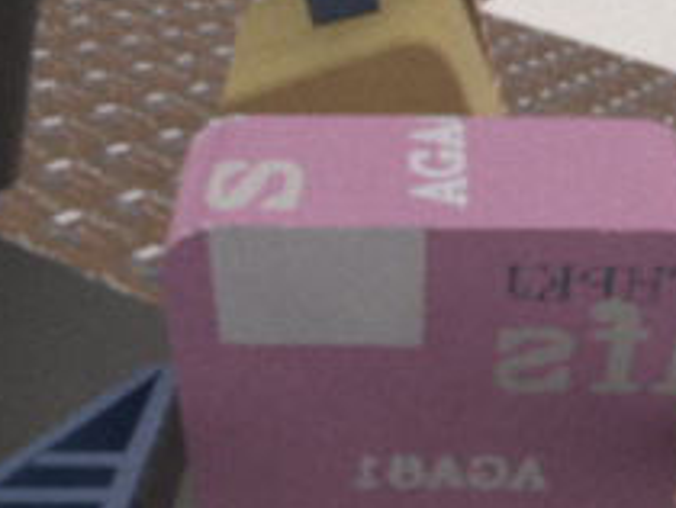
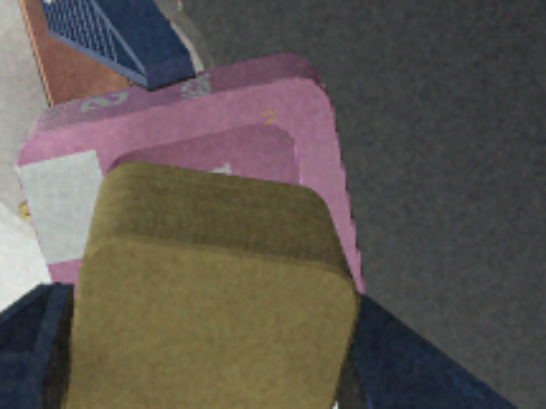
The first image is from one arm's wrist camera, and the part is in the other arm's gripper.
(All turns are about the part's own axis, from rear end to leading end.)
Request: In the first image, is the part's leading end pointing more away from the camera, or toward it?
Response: Toward

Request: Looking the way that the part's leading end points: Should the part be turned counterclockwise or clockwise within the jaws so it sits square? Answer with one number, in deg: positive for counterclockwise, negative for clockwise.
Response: +7.4

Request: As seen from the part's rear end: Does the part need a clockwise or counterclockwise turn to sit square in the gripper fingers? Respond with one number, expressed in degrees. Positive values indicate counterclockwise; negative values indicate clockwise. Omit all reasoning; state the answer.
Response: +7.4

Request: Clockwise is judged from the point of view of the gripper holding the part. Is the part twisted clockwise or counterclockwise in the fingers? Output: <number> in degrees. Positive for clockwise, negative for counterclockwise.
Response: +7.4
